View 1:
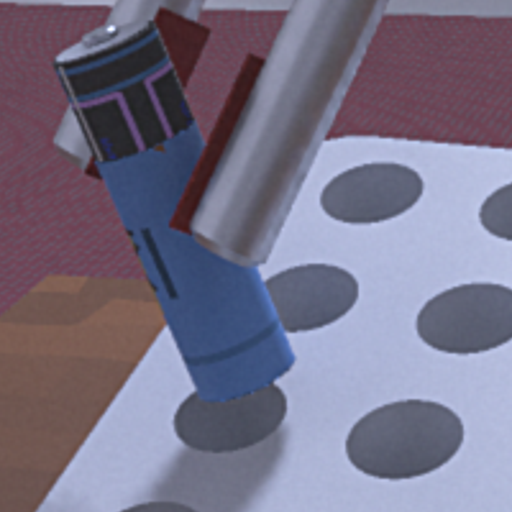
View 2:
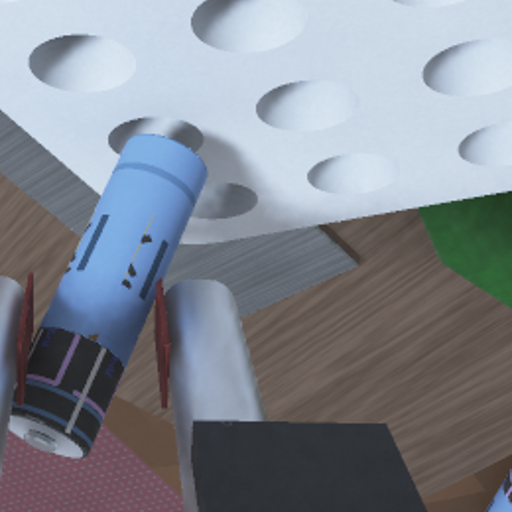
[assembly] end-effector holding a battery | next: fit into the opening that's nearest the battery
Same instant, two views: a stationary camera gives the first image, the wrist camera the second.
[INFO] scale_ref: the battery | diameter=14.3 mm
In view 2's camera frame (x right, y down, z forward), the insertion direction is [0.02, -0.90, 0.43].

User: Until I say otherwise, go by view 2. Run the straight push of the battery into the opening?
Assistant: No. Swing the battery's tail end 22° to the right and 4° further from the camera, pivoting on its leading end. Move the battery 1.9 mm to the left and 3.1 mm further from the camera. Then push it straight in.
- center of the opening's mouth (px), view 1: (230, 413)
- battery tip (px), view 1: (248, 379)
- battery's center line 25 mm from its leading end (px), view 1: (177, 214)
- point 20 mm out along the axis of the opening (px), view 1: (199, 300)
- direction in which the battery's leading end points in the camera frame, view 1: [0.35, 0.87, 0.35]
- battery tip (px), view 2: (167, 158)
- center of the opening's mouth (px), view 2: (155, 140)
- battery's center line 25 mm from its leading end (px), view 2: (108, 289)
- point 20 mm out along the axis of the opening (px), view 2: (156, 250)
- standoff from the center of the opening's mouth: 5.1 mm
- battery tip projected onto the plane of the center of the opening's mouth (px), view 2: (167, 131)
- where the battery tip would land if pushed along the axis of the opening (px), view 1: (255, 407)
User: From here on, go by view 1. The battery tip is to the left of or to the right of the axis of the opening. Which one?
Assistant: right
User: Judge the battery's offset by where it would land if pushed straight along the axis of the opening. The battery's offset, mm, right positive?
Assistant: 3.6 mm
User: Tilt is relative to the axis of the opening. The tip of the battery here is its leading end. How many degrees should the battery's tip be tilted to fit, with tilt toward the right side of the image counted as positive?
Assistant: -8°
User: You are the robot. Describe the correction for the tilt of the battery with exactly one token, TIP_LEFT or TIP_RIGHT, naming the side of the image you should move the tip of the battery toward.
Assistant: TIP_LEFT
